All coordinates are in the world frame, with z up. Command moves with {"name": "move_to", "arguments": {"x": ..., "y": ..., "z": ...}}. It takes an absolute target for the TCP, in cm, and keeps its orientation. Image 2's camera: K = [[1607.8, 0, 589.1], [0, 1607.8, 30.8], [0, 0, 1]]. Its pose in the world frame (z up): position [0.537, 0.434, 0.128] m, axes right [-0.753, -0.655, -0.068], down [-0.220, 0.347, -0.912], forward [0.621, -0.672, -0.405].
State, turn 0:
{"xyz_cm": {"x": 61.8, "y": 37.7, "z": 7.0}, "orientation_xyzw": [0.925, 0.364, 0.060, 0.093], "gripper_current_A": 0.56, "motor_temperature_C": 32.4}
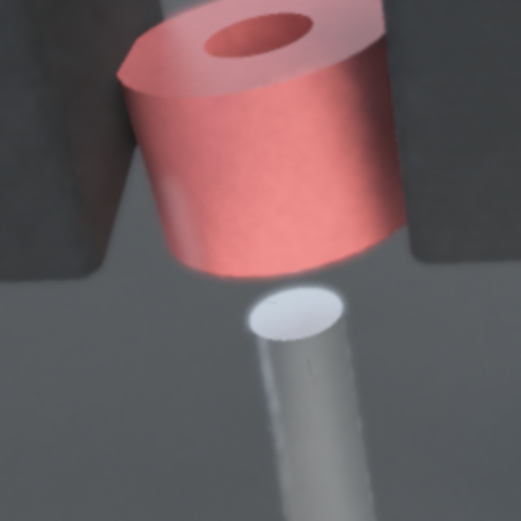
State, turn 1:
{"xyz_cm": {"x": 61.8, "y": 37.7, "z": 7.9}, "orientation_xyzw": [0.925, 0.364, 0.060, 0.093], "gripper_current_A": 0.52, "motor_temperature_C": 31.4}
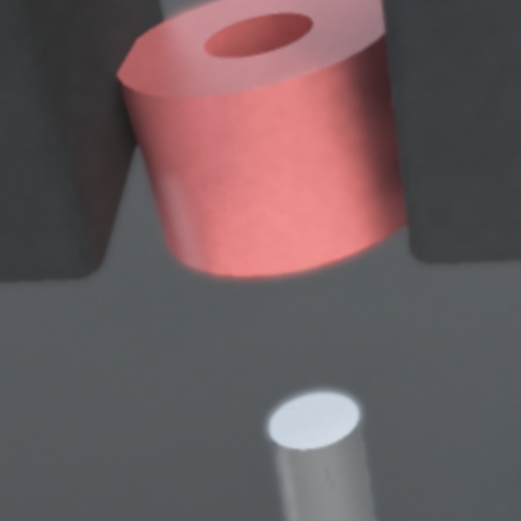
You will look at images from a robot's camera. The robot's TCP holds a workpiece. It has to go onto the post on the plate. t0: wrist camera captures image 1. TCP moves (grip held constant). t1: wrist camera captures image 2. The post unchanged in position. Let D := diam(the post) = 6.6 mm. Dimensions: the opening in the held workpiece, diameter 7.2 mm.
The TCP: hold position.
{"name": "move_to", "arguments": {"x": 61.8, "y": 37.7, "z": 7.9}}
